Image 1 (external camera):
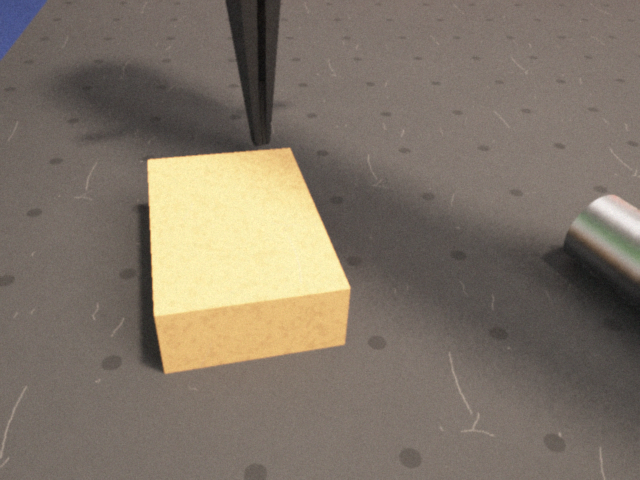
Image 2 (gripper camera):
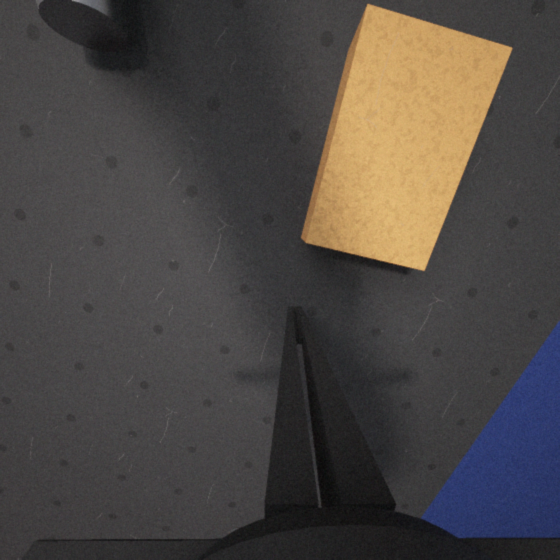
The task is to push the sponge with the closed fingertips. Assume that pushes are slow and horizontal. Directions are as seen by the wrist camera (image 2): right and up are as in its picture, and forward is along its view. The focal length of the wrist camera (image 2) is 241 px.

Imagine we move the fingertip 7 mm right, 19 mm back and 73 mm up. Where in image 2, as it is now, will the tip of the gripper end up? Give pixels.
[308, 187]

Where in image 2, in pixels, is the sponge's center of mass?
[386, 160]

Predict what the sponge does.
It slides, and turns clockwise by about 20° (seen from above).

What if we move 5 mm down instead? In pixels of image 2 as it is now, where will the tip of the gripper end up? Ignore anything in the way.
[294, 316]

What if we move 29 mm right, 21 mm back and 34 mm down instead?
[347, 372]

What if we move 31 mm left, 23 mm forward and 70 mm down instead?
[252, 397]

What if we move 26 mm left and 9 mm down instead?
[255, 322]

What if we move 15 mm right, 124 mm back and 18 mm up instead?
[442, 290]
